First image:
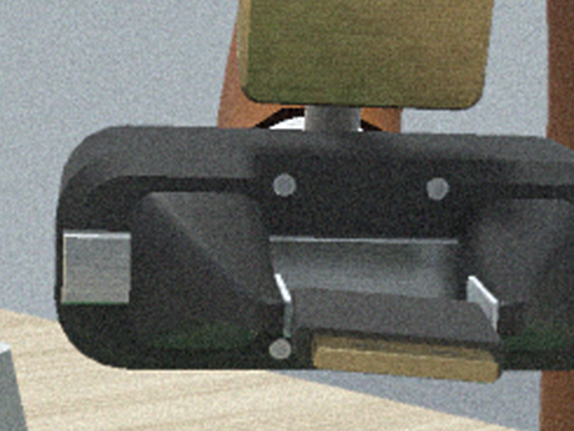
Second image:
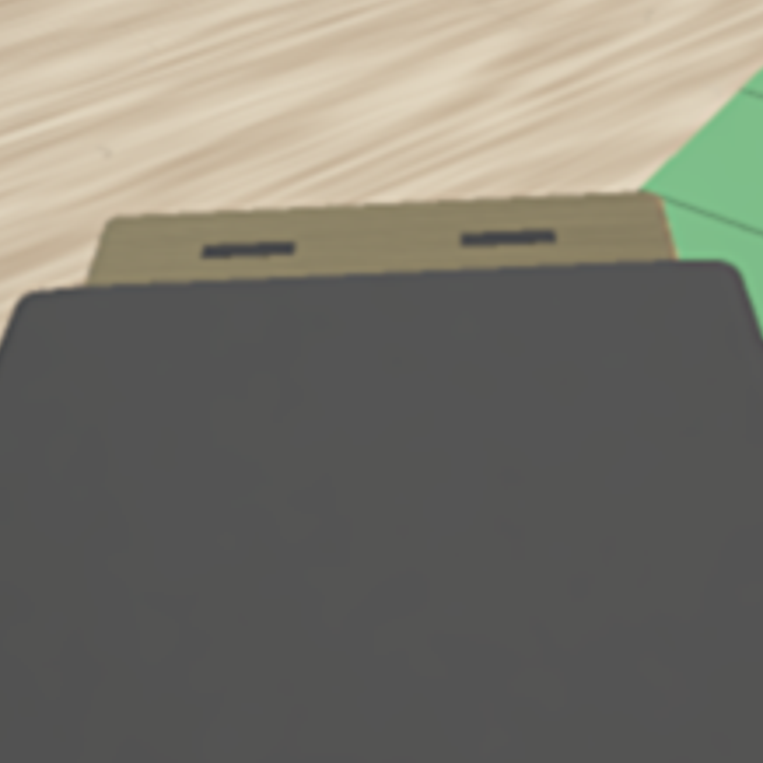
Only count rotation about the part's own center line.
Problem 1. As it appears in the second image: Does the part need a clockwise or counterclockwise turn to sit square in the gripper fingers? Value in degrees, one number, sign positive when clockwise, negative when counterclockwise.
4.2

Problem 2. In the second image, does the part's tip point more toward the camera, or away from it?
away

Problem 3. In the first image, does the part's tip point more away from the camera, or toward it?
toward
